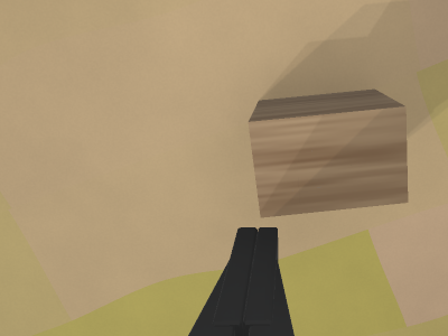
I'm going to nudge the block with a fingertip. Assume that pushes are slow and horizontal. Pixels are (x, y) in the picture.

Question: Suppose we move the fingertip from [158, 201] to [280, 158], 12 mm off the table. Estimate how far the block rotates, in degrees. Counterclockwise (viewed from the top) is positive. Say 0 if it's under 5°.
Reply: 0
